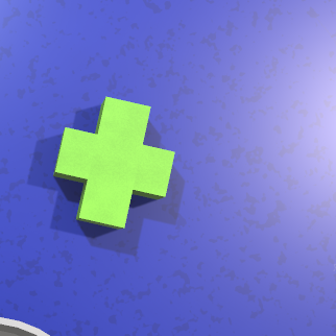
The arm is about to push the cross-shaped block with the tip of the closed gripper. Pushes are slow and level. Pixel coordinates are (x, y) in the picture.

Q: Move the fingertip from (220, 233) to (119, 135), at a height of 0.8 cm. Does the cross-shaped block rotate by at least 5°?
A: Yes
